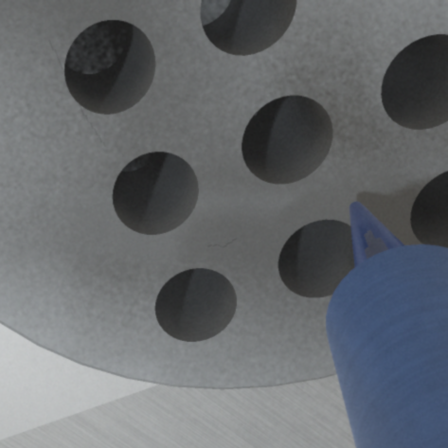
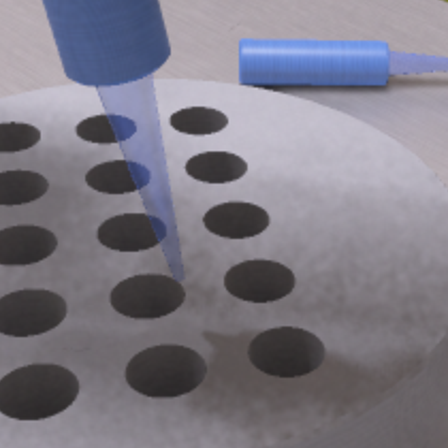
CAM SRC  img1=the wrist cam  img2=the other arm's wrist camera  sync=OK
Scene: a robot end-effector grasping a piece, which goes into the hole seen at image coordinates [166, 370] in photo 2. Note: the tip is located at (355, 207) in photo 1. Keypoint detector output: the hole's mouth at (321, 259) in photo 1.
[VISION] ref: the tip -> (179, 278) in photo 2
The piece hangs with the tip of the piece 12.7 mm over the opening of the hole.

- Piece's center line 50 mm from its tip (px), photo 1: (410, 321)
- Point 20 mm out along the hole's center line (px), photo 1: (356, 299)
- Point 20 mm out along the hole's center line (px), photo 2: (162, 292)
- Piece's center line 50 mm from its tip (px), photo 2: (117, 56)
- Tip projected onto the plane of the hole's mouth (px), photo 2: (181, 325)
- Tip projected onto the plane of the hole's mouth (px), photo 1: (332, 187)
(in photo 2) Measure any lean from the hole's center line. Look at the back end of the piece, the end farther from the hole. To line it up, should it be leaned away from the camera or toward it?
Toward it
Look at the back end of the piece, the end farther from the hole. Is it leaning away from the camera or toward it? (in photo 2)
Away
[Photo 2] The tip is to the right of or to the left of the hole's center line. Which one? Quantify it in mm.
Right, 4 mm
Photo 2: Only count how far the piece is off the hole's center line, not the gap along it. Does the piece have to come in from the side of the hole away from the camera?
Yes
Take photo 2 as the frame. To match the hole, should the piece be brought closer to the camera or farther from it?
Closer
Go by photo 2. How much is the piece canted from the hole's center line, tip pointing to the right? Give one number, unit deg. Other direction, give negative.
11.0
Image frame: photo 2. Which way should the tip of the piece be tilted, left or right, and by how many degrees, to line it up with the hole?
Left, 11.0 degrees
